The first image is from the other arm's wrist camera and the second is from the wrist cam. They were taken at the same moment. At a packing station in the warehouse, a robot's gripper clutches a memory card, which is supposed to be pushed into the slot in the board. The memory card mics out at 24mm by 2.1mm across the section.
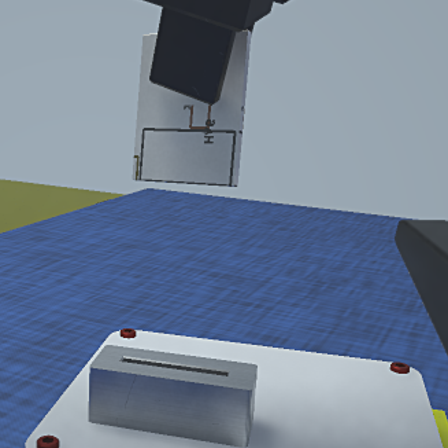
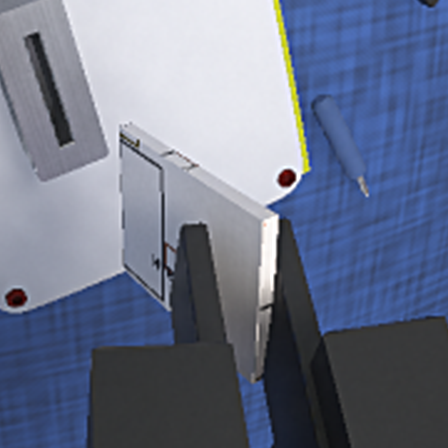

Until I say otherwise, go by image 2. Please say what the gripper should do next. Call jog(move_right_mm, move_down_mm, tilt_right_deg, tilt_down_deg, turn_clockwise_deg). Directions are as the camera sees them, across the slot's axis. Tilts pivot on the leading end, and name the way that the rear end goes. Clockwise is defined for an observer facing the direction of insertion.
jog(0.1, 0.2, -9, 3, -14)
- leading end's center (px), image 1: (183, 183)
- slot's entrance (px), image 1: (174, 365)
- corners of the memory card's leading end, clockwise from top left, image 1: (132, 180), (234, 186), (237, 187), (136, 180)
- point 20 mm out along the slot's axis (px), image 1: (178, 283)
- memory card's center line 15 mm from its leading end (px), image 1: (188, 113)
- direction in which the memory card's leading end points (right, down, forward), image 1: [-0.07, 0.99, 0.10]
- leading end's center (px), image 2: (127, 199)
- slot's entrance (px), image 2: (50, 92)
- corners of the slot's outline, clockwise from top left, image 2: (24, 38), (38, 32), (74, 142), (60, 147)
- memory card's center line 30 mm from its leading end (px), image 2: (255, 298)
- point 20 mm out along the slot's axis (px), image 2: (81, 135)
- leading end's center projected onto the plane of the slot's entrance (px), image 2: (49, 91)
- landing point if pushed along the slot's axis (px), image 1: (173, 365)
